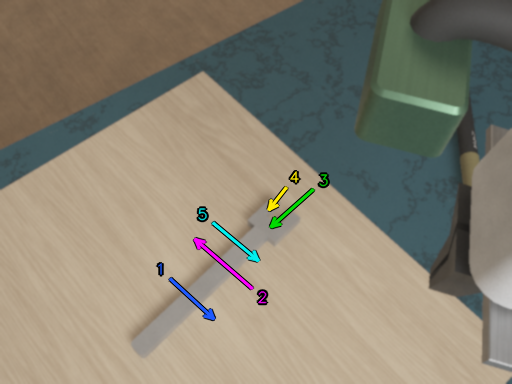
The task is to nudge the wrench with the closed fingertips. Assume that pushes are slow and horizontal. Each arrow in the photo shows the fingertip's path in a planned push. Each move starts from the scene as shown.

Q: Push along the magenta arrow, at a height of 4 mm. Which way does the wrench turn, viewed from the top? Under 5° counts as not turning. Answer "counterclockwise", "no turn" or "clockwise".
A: counterclockwise

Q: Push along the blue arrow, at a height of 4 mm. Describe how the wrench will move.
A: It slides, and turns counterclockwise by about 25° (seen from above).
